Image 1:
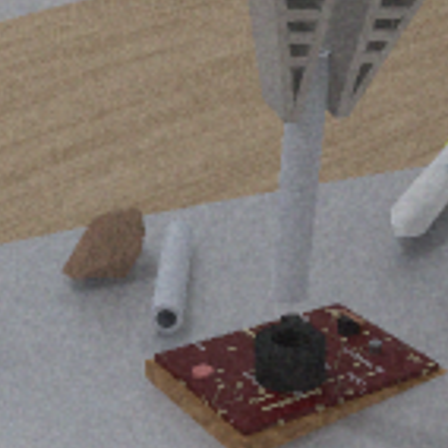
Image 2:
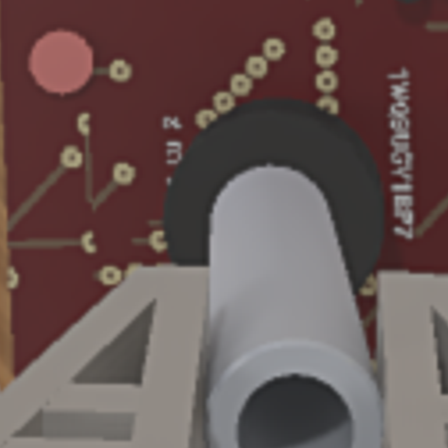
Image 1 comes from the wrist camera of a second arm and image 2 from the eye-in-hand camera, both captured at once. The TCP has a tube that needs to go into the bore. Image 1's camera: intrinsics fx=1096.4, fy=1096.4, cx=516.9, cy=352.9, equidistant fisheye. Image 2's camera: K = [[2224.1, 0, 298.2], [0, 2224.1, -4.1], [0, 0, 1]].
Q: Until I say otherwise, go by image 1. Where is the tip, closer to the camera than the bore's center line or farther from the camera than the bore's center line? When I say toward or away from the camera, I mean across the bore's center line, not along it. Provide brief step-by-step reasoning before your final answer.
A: Tip at [288, 296], bore at [290, 338]
Gap along the axis ≈ 12.2 mm
Pushed straight in, it lands at [288, 336]
Its miss has a component of 2.6 px farther from the camera
Scale that way ≈ 1.59 px/mm
Offset = 2.6 / 1.59 = 1.6 mm
Answer: Farther
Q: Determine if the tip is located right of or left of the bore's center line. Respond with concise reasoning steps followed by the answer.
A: Tip at [288, 296], bore at [290, 338]
Gap along the axis ≈ 12.2 mm
Pushed straight in, it lands at [288, 336]
Its miss has a component of 2.4 px left
Scale that way ≈ 3.54 px/mm
Offset = 2.4 / 3.54 = 0.7 mm
Answer: Left
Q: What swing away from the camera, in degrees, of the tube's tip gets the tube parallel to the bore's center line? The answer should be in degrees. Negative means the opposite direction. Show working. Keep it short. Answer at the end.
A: If it were straight, the tube would be seen about 66° from end-on
It's seen about 67° from end-on
Its tail end leans 67 - 66 = 1° farther from the camera, so its tip points closer to the camera
Answer: 1
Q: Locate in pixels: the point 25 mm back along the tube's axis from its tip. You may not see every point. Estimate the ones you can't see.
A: [296, 210]
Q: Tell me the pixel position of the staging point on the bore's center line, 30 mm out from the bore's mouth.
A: [292, 238]
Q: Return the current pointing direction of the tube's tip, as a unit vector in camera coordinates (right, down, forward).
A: [-0.15, 0.90, 0.41]
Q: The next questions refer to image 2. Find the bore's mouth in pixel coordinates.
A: [273, 222]
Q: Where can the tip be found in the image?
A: [270, 225]
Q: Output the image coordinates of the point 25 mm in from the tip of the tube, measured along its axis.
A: [277, 281]
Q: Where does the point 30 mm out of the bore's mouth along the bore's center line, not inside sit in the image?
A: [257, 284]
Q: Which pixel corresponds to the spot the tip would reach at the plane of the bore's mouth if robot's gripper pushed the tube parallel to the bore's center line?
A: [276, 203]
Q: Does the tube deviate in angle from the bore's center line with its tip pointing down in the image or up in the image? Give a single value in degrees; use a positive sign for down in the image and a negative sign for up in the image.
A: 0
